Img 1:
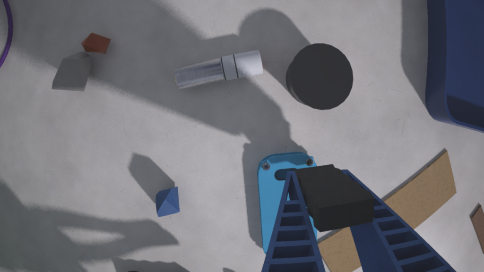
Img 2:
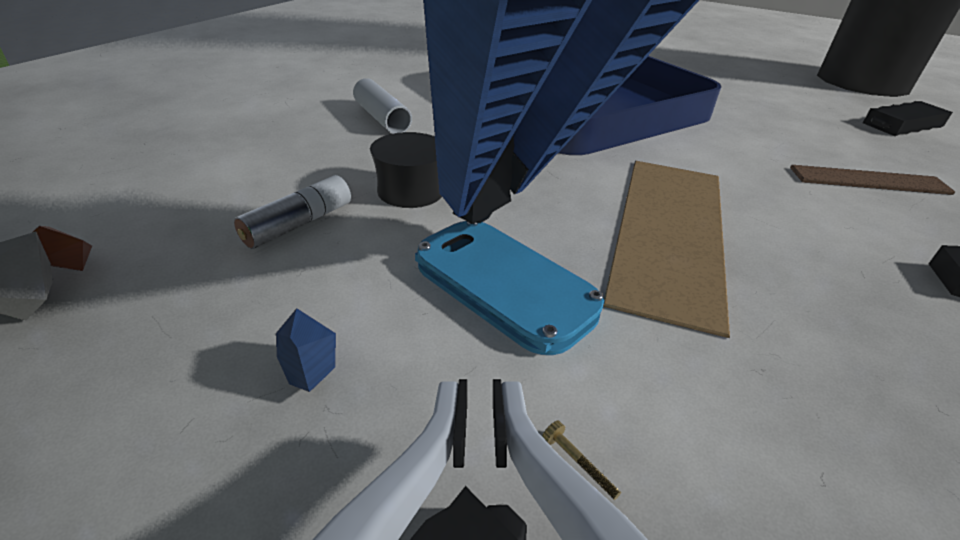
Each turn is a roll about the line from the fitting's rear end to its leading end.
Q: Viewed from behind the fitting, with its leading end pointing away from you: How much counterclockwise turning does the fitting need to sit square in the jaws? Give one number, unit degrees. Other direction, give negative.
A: -7

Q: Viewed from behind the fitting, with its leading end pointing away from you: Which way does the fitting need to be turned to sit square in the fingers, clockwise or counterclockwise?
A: clockwise
